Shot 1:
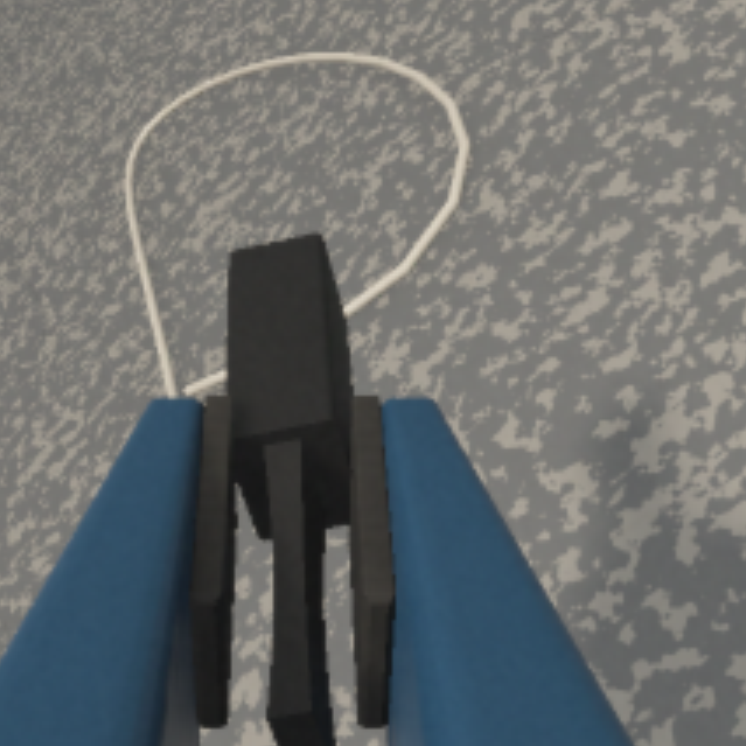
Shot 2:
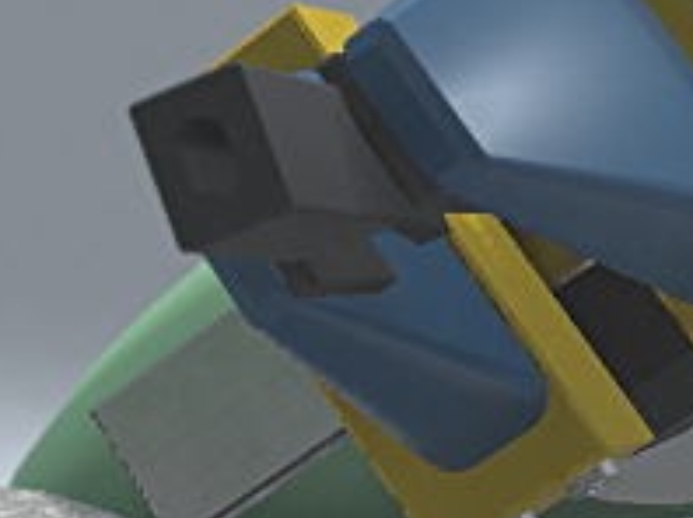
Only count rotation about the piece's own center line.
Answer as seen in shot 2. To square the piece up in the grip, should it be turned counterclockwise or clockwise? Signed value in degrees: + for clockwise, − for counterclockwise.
-14
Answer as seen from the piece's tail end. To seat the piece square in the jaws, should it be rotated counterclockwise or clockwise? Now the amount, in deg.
clockwise, 14°
